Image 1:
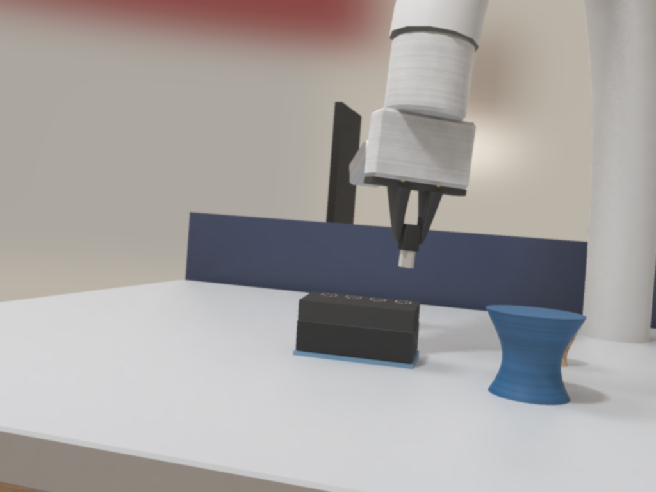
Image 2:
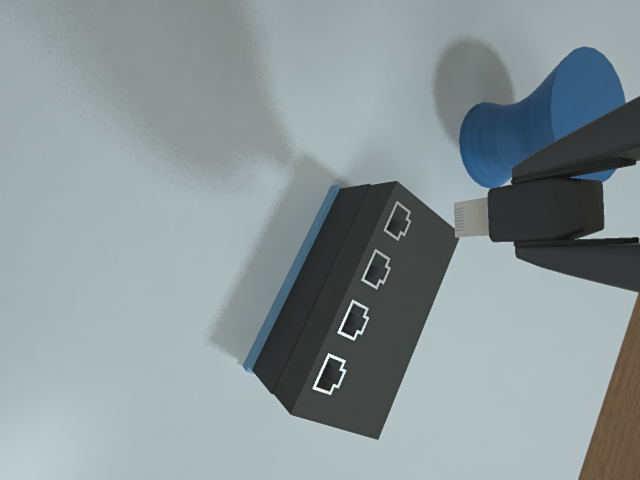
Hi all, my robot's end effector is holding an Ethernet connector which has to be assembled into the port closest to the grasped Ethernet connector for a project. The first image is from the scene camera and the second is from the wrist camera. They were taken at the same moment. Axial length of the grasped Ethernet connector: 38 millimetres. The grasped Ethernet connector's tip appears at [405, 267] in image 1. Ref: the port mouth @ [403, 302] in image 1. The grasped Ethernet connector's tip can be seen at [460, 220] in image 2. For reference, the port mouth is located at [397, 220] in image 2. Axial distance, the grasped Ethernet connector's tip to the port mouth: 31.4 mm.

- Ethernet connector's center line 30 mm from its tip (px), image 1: [410, 233]
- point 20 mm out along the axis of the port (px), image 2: [434, 220]
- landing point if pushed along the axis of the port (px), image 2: [397, 220]
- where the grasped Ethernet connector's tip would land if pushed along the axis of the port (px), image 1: [403, 302]
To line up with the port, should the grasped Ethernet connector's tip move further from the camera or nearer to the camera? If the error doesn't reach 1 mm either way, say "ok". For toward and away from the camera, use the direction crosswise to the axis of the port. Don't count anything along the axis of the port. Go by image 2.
ok
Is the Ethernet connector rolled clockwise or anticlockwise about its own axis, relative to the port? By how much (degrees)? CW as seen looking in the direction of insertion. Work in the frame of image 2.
anticlockwise, 30°
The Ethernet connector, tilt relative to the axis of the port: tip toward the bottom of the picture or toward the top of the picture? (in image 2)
down
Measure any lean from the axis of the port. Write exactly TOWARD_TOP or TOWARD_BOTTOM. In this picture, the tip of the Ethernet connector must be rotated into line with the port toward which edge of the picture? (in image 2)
TOWARD_TOP
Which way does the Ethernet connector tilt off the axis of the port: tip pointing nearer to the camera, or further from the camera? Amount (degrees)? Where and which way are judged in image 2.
further, 3°
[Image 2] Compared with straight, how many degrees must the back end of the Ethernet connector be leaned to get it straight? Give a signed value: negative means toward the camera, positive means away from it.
+3°
